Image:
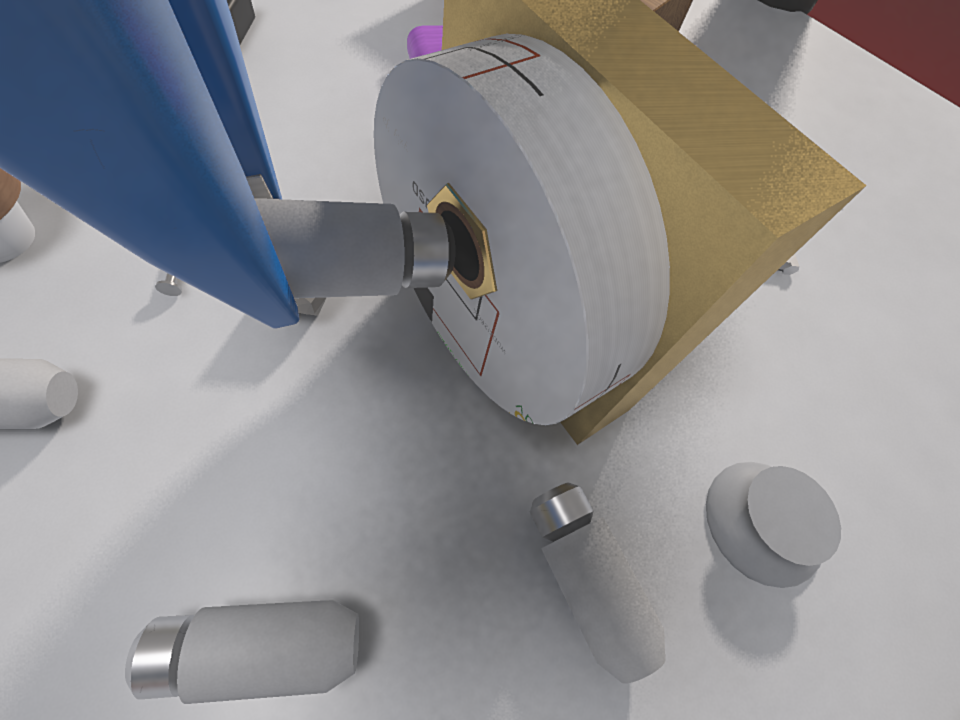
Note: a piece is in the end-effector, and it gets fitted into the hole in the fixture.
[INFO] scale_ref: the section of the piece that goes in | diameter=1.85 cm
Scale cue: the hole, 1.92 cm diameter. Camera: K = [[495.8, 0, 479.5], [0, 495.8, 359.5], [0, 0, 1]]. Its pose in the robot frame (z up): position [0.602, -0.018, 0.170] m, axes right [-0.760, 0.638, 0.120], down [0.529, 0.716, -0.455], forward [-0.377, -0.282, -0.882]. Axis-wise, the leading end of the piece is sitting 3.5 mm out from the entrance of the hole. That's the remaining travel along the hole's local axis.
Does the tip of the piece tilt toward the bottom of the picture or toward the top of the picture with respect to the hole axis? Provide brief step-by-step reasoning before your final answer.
Tip at (446, 250)
30 mm back along its center line: (325, 250)
If it were straight, that would be at (339, 297)
The difference has a component of 49.4 px toward the top of the picture
At about 4.41 px/mm, that's 49.4 / 4.41 = 11.2 mm
Its back end leans asin(11.2 / 30) = 22° that way, so its tip points toward the bottom of the picture
Final answer: Down

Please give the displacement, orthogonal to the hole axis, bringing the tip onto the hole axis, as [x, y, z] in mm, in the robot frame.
[0.0, 0.3, -0.1]

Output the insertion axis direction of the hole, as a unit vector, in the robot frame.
[-0.99, 0.11, 0.00]

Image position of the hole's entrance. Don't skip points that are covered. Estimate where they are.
(458, 246)

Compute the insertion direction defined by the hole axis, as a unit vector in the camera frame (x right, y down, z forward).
[0.83, -0.45, 0.34]

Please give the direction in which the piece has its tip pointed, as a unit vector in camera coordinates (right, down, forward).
[0.92, -0.08, 0.38]

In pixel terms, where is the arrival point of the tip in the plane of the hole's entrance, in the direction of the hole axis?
(458, 245)

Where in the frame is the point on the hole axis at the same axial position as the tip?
(447, 251)
